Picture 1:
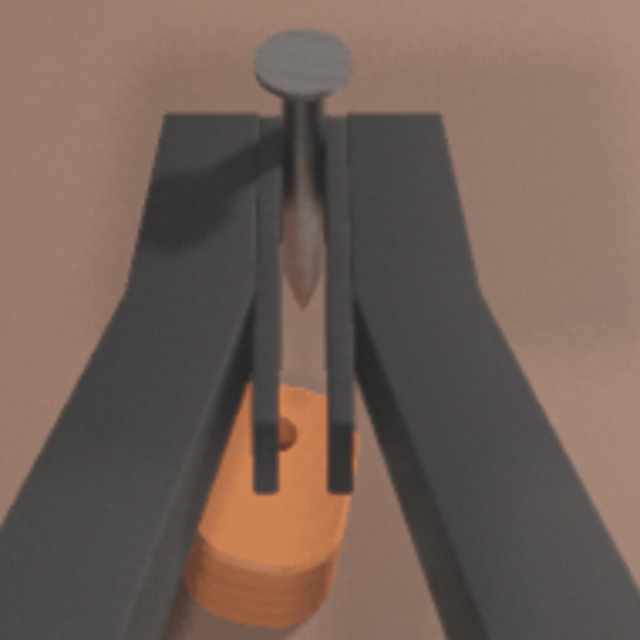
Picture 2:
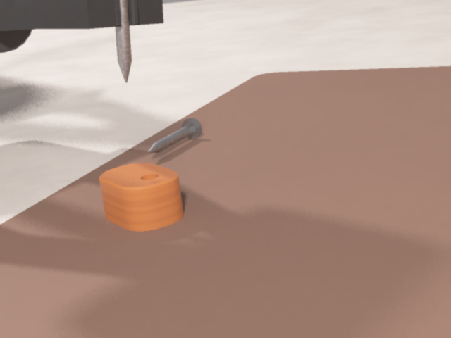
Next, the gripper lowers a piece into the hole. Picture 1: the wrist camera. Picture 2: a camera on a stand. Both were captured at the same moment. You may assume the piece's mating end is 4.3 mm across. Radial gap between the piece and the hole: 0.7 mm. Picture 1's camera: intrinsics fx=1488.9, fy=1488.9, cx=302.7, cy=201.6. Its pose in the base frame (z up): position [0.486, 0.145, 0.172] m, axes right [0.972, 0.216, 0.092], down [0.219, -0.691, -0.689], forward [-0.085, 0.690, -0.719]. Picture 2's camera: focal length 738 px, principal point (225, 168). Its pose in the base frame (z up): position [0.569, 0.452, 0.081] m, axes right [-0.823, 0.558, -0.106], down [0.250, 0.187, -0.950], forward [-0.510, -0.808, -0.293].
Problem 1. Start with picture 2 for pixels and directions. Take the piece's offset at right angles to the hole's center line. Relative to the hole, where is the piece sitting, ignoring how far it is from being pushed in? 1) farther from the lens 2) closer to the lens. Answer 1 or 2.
1

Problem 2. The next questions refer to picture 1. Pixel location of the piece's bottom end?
(303, 308)

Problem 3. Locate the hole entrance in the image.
(275, 433)

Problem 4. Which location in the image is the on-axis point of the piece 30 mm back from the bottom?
(303, 110)

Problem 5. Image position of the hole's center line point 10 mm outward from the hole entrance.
(282, 386)

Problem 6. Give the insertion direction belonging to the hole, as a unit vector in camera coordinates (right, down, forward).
[-0.09, 0.69, 0.72]

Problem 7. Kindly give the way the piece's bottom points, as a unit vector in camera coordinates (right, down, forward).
[0.00, 0.69, 0.72]

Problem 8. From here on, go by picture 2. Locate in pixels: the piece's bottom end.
(126, 82)

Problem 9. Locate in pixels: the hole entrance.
(149, 176)

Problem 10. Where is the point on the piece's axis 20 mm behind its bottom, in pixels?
(121, 14)

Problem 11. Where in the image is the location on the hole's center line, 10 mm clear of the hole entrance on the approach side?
(145, 145)

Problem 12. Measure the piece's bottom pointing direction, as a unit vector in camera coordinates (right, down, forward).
[0.04, 0.97, 0.23]

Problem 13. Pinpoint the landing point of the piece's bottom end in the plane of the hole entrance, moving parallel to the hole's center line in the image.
(140, 176)

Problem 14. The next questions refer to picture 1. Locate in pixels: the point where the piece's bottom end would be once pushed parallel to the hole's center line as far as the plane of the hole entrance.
(281, 457)

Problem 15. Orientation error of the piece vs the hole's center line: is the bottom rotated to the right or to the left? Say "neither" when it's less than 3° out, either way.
Right

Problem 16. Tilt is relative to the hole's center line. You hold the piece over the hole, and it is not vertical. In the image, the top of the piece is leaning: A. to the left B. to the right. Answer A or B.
A
